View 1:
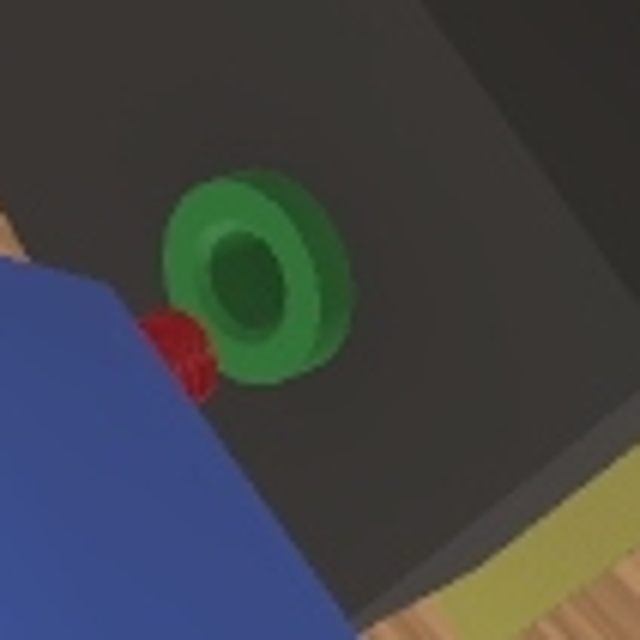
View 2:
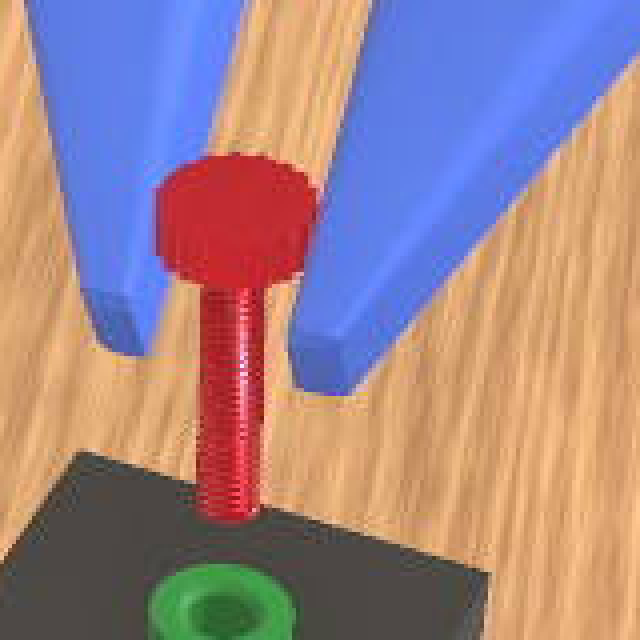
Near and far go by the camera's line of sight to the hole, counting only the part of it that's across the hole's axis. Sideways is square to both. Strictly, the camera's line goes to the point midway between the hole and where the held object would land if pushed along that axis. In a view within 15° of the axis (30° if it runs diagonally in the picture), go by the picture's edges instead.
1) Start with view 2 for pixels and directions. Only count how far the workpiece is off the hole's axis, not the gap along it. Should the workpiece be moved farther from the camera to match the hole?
No

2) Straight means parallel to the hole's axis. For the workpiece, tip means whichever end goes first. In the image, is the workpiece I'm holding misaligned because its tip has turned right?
Yes

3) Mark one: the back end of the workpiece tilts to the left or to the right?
left
